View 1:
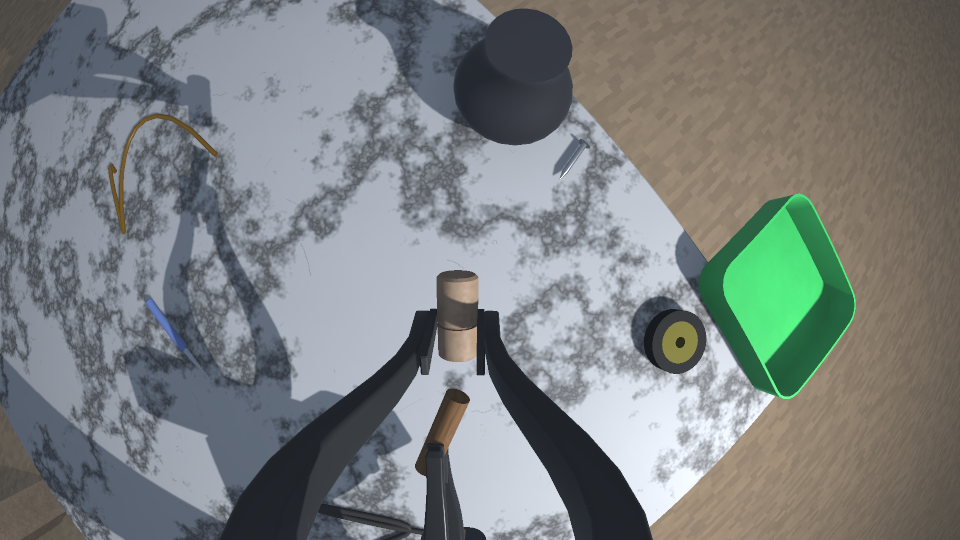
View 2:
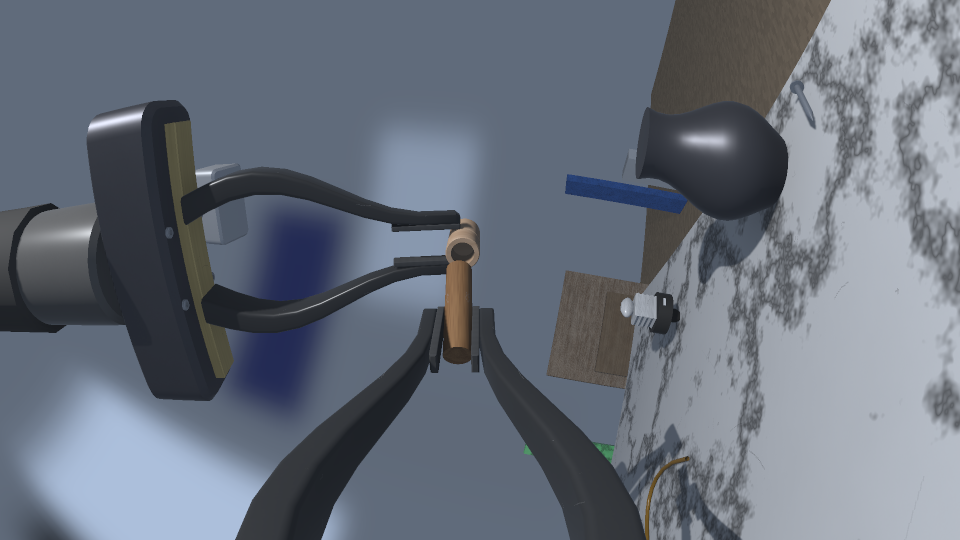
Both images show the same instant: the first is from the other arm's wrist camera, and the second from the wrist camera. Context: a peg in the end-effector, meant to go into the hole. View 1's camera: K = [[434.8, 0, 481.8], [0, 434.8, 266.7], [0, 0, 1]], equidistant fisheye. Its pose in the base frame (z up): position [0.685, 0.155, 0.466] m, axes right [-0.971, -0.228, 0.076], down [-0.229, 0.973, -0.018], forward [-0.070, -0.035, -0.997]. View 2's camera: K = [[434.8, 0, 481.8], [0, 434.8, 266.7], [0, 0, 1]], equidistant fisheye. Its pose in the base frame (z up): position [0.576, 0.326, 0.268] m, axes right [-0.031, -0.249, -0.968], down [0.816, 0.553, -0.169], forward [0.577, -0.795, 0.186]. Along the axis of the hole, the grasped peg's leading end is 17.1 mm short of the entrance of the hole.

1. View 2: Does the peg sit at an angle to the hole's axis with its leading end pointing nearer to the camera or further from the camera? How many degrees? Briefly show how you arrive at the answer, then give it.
Leading end at x=459, y=269
30 mm back along its center line: x=458, y=332
If it were straight, that would be at x=454, y=305
The difference has a component of 29.0 px further from the camera
At about 2.72 px/mm, that's 29.0 / 2.72 = 10.7 mm
Its back end leans asin(10.7 / 30) = 21° that way, so its leading end points nearer to the camera
Answer: 21° nearer
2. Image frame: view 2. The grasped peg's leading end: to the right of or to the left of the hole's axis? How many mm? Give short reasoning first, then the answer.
Leading end at x=459, y=269, hole at x=462, y=253
Gap along the axis ≈ 17.1 mm
Pushed straight in, it lands at x=461, y=254
Its miss has a component of 1.5 px to the left
Scale that way ≈ 2.41 px/mm
Offset = 1.5 / 2.41 = 0.6 mm
Answer: 0.6 mm left
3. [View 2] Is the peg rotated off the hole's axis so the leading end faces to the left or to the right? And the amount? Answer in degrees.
4° left
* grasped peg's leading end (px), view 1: x=458, y=396
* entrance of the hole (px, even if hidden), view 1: x=458, y=354
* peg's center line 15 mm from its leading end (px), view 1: x=444, y=425
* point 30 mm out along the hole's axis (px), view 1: x=459, y=423
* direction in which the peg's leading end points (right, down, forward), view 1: [0.37, -0.90, -0.23]
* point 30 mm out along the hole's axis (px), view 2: x=459, y=282
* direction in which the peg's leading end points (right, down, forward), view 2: [-0.03, -0.68, 0.73]
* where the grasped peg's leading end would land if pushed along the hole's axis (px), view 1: x=457, y=354
